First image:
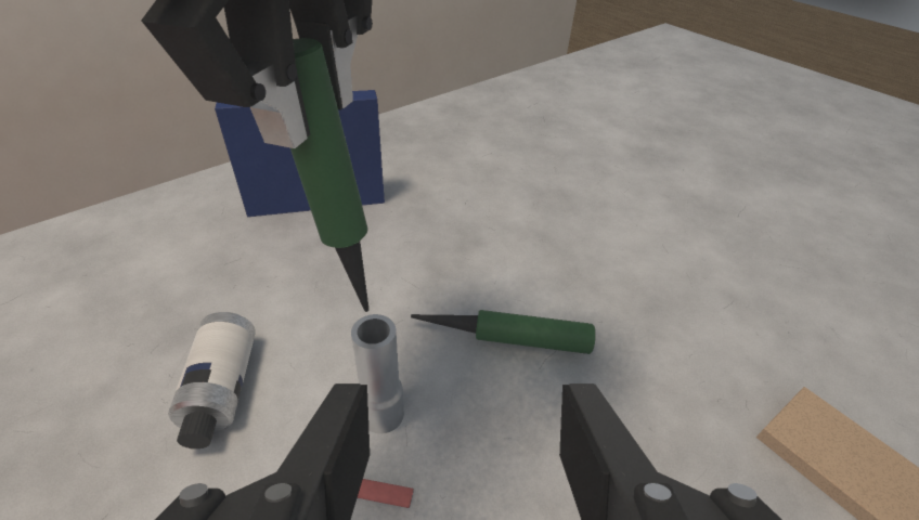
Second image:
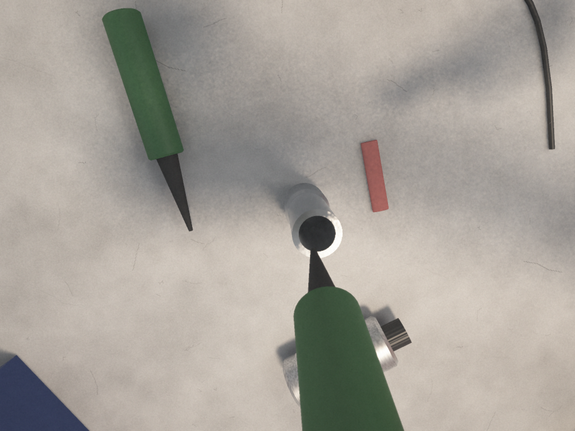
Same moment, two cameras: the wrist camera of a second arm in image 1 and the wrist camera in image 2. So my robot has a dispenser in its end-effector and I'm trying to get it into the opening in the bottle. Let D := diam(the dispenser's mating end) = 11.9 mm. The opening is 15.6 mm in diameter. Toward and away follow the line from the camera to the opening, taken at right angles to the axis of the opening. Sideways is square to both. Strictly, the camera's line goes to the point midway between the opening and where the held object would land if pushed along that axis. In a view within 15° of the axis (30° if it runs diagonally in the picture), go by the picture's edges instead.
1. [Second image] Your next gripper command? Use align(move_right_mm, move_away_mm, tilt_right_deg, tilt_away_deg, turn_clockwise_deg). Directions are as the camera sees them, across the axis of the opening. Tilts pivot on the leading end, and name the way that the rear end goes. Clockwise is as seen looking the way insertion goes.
align(3.9, -3.1, 3, -8, 0)
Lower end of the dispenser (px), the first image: (366, 310)
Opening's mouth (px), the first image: (373, 331)
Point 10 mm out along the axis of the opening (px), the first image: (372, 317)
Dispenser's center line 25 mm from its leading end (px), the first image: (354, 269)
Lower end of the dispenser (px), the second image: (313, 250)
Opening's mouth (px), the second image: (317, 233)
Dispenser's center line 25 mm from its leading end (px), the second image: (320, 282)
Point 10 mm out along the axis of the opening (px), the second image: (319, 240)
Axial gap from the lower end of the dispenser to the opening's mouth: 10.4 mm
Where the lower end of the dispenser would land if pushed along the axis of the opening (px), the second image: (311, 243)
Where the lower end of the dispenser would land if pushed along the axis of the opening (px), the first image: (368, 324)
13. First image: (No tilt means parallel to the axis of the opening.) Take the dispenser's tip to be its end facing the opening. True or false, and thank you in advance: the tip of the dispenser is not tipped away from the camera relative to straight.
True
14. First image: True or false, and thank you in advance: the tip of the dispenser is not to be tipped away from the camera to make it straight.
False
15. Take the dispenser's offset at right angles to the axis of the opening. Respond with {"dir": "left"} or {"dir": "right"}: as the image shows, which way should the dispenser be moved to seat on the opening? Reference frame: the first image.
{"dir": "right"}
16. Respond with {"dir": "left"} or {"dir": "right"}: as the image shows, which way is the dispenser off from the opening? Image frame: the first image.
{"dir": "left"}
